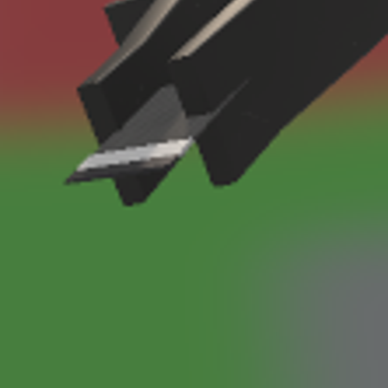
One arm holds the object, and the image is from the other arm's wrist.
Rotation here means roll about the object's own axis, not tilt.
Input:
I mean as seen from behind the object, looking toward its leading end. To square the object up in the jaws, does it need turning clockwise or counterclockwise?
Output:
clockwise
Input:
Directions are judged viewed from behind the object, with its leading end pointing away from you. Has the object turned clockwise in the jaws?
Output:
no
